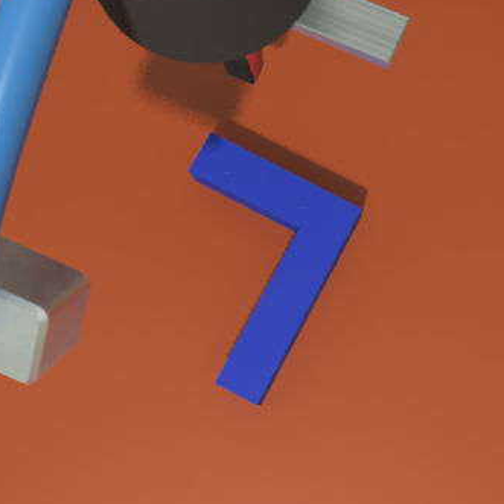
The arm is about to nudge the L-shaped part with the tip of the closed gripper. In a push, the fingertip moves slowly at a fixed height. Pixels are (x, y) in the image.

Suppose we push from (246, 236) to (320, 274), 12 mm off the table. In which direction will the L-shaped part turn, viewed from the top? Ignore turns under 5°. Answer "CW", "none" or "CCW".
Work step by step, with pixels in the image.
In the image, it goes mostly right.
The center of mass is at (278, 254).
The push's line passes through the center of mass.
Pushing right, through the center of mass, slides it with almost no turn.
Answer: none
